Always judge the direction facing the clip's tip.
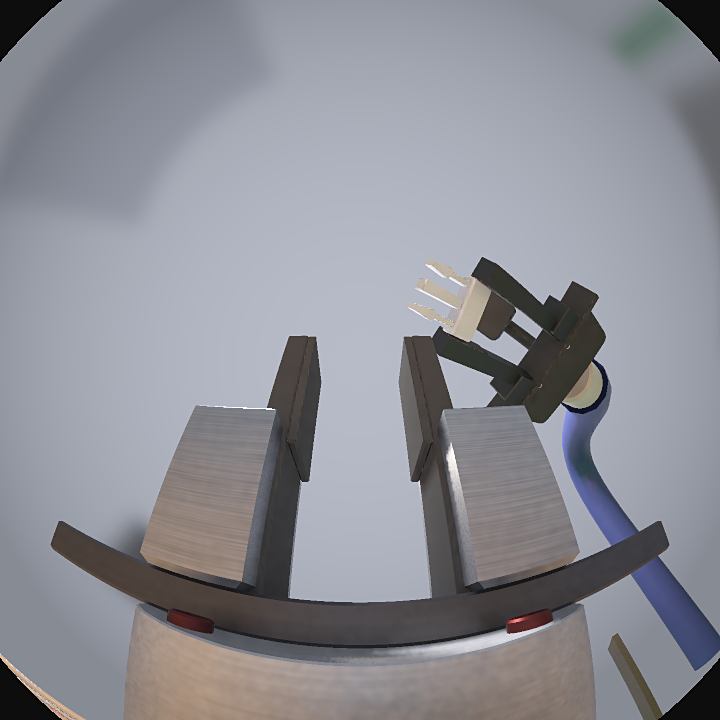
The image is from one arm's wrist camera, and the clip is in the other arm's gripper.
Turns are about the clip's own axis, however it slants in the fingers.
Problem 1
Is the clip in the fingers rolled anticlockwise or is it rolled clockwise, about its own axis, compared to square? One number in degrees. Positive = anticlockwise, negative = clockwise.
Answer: 14

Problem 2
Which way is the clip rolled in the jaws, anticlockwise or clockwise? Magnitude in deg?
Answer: 14 degrees anticlockwise
